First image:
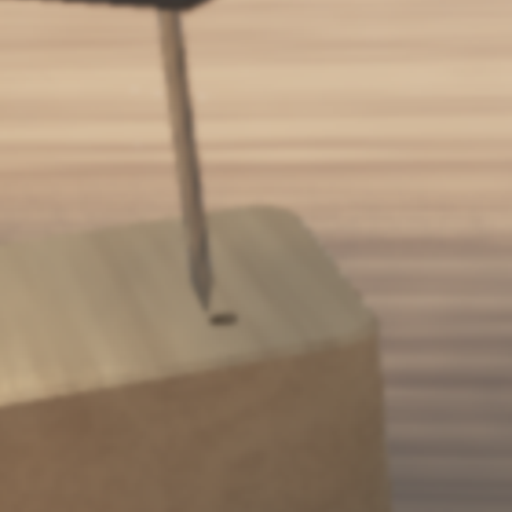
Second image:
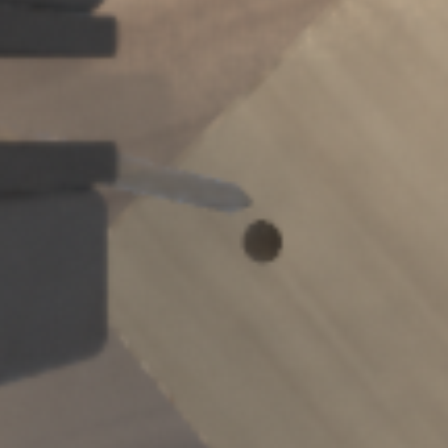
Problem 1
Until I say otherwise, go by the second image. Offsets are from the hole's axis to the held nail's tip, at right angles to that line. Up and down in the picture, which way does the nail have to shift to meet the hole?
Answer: Down

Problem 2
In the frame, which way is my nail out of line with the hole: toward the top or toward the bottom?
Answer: top

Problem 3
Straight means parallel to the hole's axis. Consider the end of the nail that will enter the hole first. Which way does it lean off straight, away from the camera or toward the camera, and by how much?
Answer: Toward the camera, 3°

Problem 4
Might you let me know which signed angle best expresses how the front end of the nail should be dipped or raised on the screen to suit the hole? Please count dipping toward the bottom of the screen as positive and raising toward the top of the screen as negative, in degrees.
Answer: -10°
